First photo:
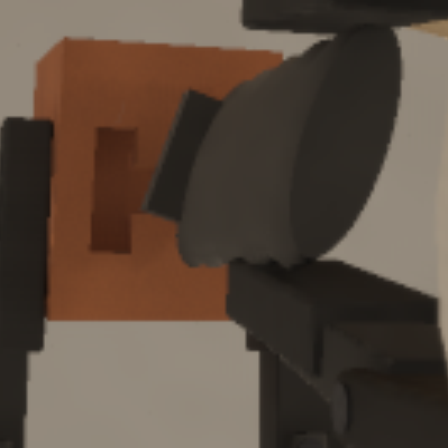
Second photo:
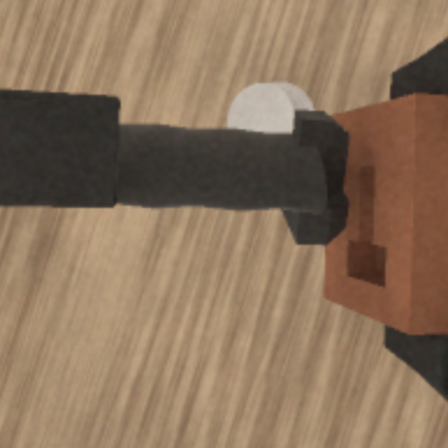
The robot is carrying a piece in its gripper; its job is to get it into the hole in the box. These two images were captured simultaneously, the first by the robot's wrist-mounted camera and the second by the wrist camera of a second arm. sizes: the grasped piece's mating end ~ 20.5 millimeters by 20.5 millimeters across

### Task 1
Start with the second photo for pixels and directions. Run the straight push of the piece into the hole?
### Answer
Not yet. Tilt the piece's rear end 4° towards the camera, pivoting on its tip. Twist it 18° counterclockwise, as seen from its rear end. Shift the piece 9 mm down in the image and 3 mm towards the camera. Then slide it straight in.
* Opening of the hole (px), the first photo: (155, 191)
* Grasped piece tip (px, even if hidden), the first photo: (214, 174)
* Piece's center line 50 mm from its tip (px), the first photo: (305, 148)
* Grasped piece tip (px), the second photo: (342, 172)
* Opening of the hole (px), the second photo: (366, 223)
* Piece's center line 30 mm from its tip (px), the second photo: (170, 164)
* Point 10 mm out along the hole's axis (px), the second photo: (312, 222)
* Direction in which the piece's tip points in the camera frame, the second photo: [0.95, 0.05, 0.30]
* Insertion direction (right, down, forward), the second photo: [0.93, 0.04, 0.37]
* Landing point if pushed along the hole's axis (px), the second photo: (361, 172)
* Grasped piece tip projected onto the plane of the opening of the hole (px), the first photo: (209, 174)
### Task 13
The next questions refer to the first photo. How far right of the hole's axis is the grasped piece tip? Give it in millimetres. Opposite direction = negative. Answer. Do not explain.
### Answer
9
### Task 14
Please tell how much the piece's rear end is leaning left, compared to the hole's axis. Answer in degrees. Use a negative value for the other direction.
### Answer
-1
